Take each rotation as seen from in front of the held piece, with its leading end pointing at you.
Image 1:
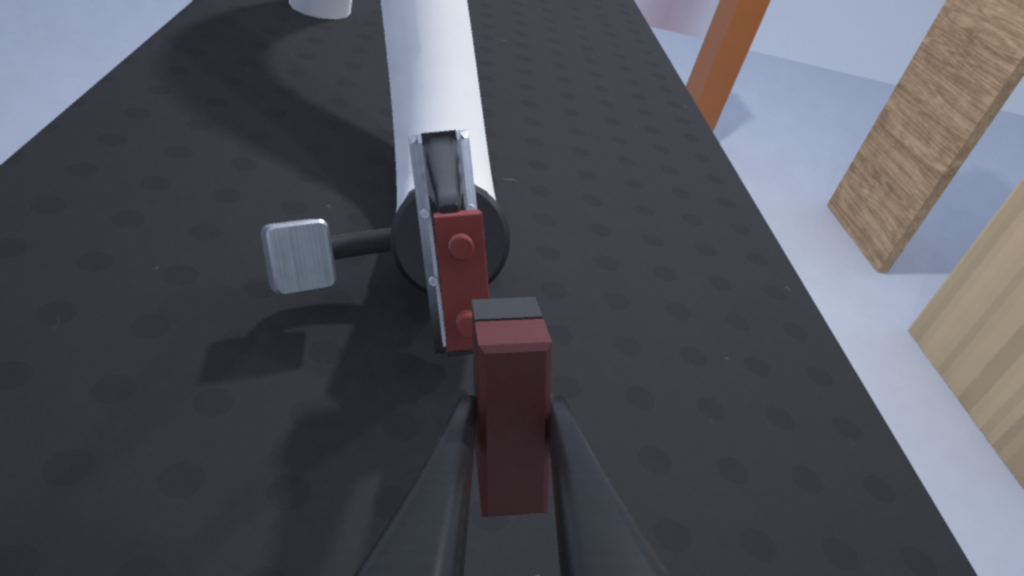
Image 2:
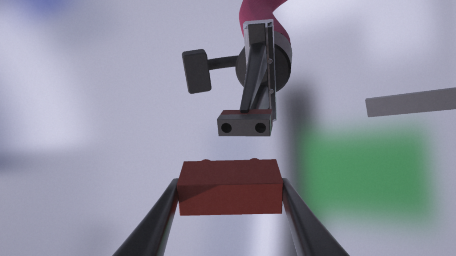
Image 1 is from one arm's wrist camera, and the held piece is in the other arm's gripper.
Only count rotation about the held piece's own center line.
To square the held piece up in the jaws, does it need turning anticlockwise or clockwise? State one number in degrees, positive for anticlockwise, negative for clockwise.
1.4
